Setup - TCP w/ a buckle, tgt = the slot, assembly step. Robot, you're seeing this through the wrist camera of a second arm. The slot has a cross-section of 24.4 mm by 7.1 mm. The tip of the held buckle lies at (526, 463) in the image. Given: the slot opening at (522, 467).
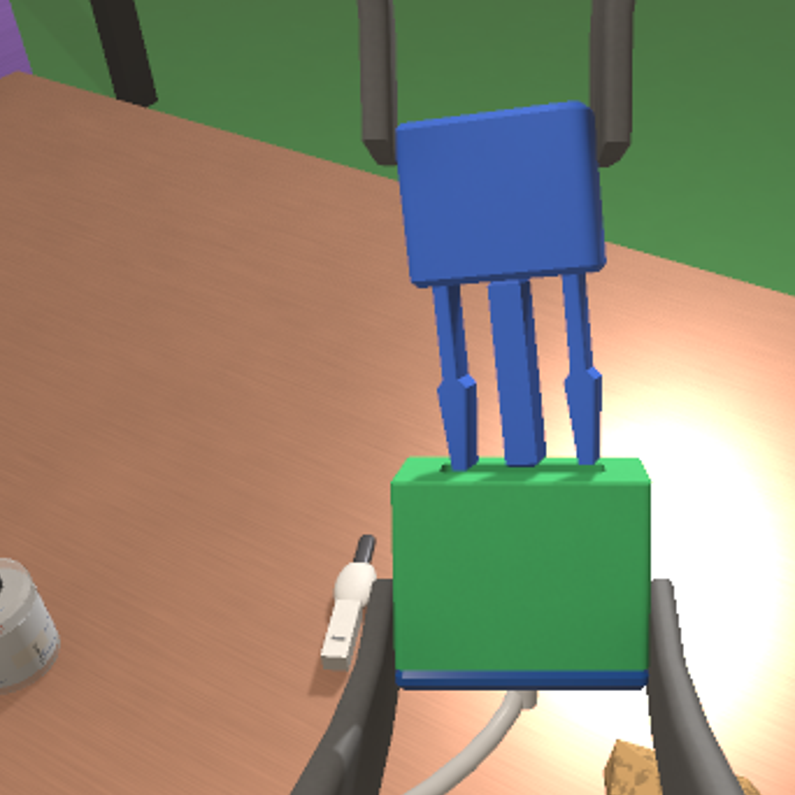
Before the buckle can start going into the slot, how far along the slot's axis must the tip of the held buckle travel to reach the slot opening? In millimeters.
1.2 mm
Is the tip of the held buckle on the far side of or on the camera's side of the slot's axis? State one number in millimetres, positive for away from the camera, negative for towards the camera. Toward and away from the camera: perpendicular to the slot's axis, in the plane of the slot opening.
-2.4
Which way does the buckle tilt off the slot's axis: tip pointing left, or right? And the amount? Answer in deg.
Right, 5°
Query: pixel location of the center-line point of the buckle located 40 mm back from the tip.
(499, 183)
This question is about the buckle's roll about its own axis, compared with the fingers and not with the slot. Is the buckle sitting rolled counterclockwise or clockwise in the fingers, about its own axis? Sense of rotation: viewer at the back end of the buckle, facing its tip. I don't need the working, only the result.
Clockwise
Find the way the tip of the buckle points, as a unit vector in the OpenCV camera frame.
[0.09, 0.98, 0.17]
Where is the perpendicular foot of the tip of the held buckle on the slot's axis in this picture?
(522, 460)
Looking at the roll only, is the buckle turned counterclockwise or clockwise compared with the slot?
Clockwise
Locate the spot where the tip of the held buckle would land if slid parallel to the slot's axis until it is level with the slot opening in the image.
(526, 471)
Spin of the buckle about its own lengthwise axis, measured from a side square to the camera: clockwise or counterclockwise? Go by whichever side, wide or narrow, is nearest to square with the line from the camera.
Clockwise
